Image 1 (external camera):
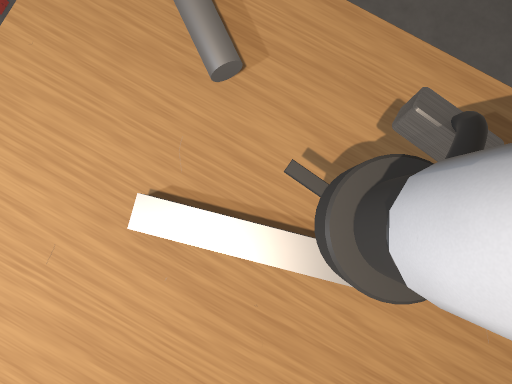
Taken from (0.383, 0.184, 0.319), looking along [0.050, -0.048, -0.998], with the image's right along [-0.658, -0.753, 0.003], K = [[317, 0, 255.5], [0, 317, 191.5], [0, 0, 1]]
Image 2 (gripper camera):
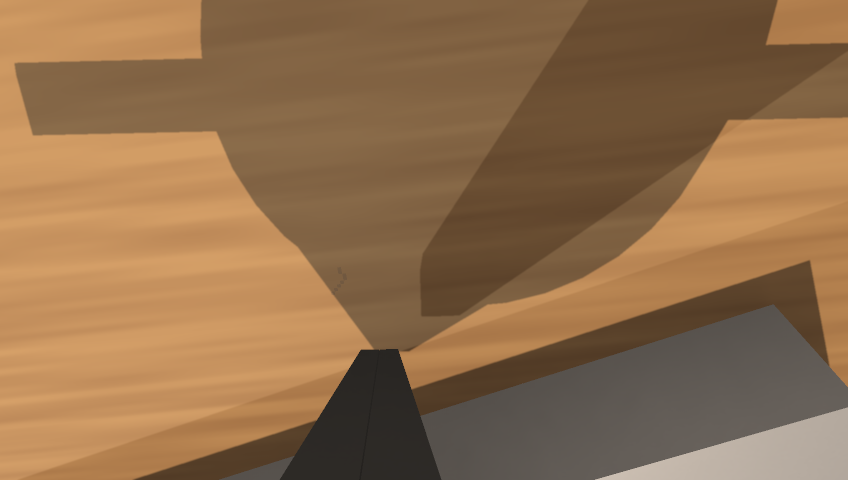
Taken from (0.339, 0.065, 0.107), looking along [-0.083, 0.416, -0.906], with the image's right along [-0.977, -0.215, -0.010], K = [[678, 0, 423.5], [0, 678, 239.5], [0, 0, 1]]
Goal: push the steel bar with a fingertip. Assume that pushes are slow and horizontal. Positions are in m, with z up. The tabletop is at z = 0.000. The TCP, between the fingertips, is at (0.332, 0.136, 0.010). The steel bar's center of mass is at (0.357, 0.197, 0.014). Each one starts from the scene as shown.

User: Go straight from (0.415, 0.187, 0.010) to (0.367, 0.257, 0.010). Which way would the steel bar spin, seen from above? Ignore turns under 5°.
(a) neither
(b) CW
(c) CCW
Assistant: c

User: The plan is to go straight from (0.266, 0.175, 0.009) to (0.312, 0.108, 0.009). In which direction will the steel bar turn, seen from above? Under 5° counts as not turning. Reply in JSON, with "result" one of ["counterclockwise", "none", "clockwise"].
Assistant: {"result": "counterclockwise"}

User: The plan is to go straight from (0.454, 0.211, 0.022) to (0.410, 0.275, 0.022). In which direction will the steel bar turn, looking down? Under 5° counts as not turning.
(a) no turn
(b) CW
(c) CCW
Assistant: c

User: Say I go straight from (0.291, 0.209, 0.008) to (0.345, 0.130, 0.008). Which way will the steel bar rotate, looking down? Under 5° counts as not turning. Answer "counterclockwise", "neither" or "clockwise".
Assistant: counterclockwise

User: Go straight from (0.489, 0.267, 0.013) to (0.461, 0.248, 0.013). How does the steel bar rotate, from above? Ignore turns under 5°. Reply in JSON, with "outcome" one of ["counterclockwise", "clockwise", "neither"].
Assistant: {"outcome": "neither"}
